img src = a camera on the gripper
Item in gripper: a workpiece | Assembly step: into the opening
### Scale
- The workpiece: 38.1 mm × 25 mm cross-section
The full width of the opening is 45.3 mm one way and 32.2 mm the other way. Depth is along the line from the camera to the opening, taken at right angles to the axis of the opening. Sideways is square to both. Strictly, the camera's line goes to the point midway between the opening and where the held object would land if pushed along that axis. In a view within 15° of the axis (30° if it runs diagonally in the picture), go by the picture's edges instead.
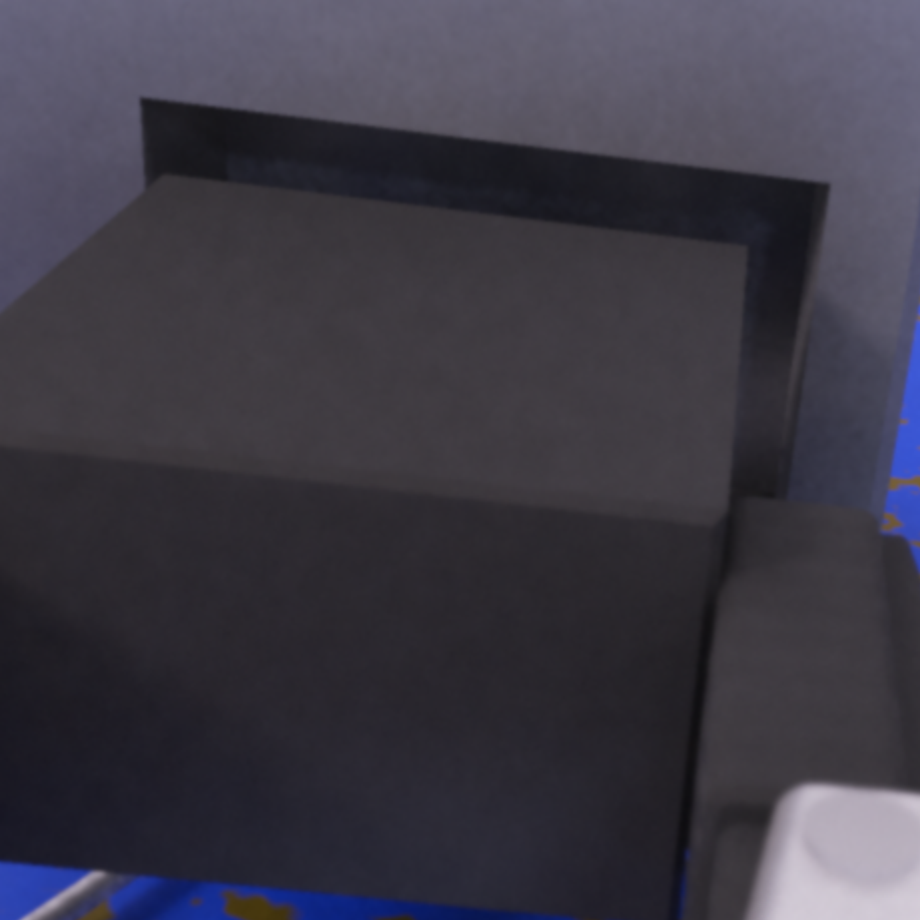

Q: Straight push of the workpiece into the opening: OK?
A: Yes. It's lined up and straight, so push it straight in.

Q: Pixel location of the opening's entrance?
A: (480, 367)

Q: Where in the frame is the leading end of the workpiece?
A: (454, 383)

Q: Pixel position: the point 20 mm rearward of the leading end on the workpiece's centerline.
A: (396, 512)

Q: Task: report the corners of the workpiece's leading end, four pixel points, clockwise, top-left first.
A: (176, 181), (738, 250), (702, 562), (192, 506)

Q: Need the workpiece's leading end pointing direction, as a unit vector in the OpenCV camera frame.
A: [0.00, -0.48, 0.88]

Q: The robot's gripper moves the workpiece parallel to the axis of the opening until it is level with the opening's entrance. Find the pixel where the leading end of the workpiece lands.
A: (460, 371)
